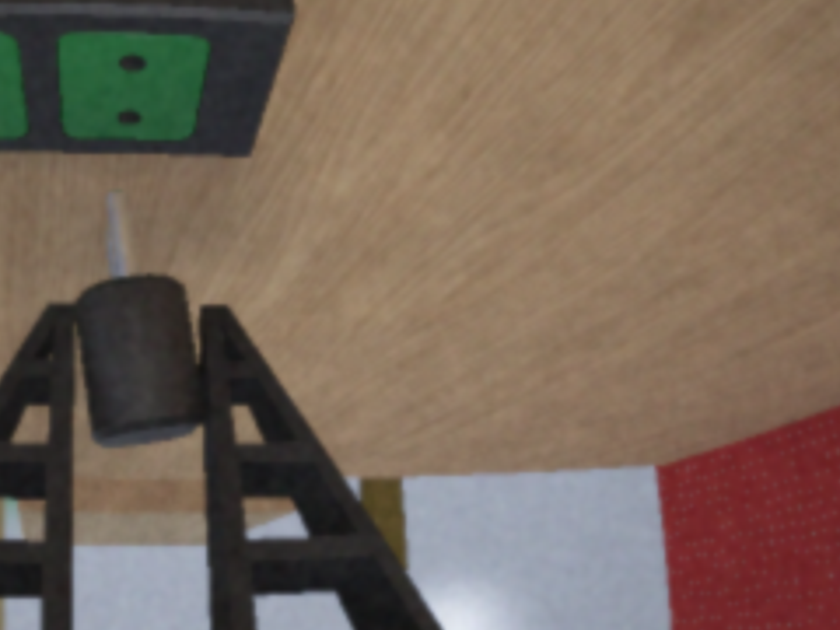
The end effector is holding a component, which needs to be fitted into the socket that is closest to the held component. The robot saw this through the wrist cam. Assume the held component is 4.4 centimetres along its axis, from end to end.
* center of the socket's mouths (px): (130, 91)
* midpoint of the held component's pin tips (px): (115, 212)
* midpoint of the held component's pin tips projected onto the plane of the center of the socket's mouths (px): (117, 99)
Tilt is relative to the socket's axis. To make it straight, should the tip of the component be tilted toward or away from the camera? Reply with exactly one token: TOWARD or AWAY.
AWAY
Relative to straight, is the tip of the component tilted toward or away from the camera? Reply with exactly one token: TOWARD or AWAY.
TOWARD
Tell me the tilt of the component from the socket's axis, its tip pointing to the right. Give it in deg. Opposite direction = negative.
-8
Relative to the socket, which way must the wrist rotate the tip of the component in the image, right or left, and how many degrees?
Right, 8 degrees
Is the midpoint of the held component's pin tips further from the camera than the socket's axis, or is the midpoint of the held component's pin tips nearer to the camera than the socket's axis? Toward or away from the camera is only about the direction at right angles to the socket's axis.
further
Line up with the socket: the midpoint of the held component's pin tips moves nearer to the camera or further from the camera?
nearer
